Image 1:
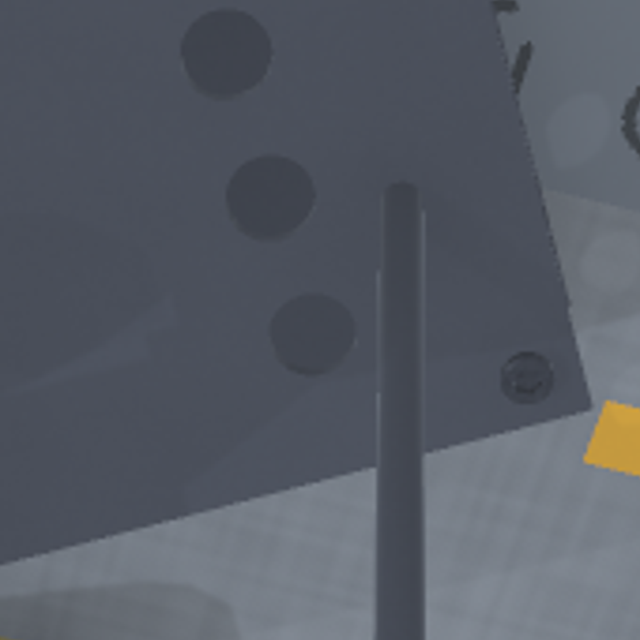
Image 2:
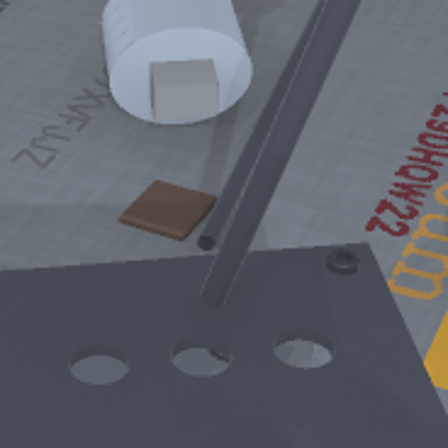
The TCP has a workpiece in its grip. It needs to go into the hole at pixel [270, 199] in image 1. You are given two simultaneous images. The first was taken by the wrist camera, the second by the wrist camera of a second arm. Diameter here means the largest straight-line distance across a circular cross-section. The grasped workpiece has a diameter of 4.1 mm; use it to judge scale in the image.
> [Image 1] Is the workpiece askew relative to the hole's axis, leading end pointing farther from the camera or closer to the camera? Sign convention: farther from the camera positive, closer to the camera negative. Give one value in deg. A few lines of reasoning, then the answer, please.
If it were straight, the workpiece would be seen about 18° from end-on
It's seen about 34° from end-on
Its tail end leans 34 - 18 = 16° farther from the camera, so its leading end points closer to the camera
Answer: -16
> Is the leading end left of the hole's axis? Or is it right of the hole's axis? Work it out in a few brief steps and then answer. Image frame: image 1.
Leading end at (401,199), hole at (270,199)
Gap along the axis ≈ 1.0 mm
Pushed straight in, it lands at (401,196)
Its miss has a component of 130.9 px right
Scale that way ≈ 10.26 px/mm
Offset = 130.9 / 10.26 = 12.8 mm
Answer: Right
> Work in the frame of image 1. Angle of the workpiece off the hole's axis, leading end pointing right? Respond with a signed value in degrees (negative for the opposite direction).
0
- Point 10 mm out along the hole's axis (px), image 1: (266,231)
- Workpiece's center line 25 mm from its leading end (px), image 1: (400,355)
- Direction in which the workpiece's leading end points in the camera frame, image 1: [0.14, -0.71, 0.69]
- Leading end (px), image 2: (212,298)
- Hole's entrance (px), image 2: (201,356)
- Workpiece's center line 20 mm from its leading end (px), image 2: (258,194)
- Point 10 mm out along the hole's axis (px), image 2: (204,302)
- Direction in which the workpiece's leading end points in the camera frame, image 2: [-0.21, 0.66, 0.72]
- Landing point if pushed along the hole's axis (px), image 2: (211,303)
